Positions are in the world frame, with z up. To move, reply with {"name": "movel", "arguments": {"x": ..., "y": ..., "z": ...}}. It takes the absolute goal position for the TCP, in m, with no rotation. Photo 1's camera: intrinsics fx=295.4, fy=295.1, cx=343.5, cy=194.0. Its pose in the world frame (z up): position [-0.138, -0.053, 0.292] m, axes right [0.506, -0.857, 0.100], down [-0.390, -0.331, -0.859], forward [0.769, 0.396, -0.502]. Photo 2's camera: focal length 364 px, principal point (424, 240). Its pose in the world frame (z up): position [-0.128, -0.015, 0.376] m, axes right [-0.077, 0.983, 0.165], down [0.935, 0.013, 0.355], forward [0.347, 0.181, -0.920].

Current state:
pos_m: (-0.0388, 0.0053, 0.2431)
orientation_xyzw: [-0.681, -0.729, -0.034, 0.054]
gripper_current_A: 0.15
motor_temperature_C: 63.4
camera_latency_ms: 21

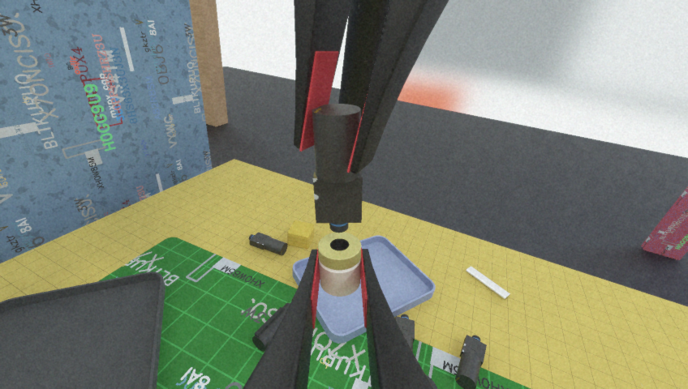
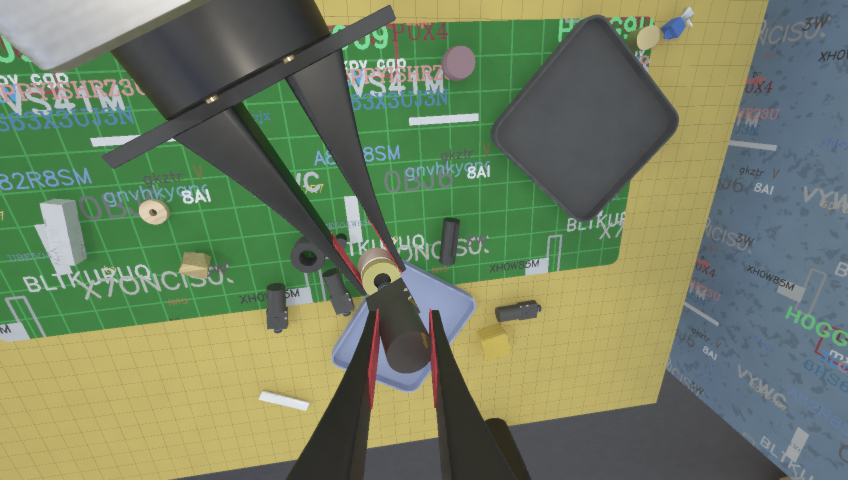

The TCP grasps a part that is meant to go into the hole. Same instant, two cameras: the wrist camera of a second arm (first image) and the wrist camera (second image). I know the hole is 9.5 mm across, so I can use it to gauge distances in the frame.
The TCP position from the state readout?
(-0.0388, 0.0053, 0.2431)
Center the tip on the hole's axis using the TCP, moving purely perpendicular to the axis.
{"name": "movel", "arguments": {"x": -0.0388, "y": 0.0052, "z": 0.2431}}
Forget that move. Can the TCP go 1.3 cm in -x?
{"name": "movel", "arguments": {"x": -0.0518, "y": 0.0053, "z": 0.2431}}
